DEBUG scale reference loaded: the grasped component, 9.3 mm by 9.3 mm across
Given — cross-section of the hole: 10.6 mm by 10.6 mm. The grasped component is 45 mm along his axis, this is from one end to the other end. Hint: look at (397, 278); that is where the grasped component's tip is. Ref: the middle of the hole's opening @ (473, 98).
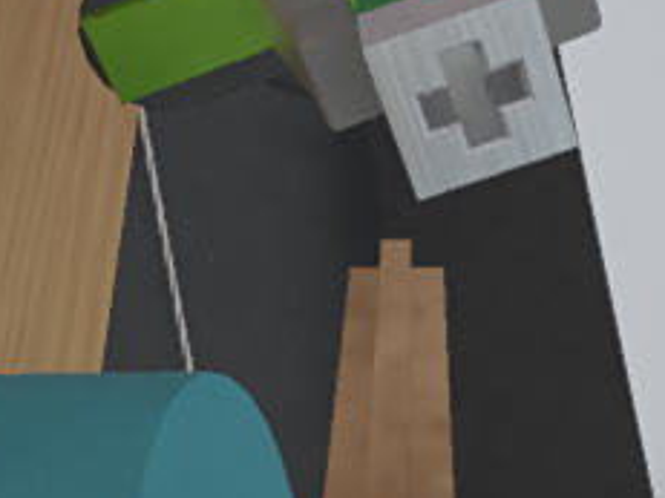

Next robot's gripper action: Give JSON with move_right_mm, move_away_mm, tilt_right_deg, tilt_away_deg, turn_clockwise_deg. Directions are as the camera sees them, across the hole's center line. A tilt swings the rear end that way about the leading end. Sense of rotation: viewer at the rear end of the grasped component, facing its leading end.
{"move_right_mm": 12.0, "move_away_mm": -14.8, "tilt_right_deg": 6, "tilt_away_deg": 0, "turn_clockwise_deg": -18}
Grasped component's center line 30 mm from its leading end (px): (389, 495)
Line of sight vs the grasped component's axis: 32°
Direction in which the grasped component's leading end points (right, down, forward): [0.00, -0.44, 0.90]
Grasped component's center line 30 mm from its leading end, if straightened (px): (429, 486)
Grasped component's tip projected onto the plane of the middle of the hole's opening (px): (393, 254)
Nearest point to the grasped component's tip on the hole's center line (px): (481, 117)
